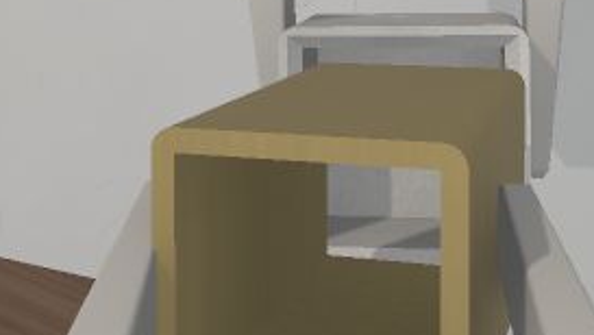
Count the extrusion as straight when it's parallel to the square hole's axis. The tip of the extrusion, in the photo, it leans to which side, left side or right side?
right
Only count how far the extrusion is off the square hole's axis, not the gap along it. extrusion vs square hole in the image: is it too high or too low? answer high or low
low
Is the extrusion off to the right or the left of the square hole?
It's off to the right.
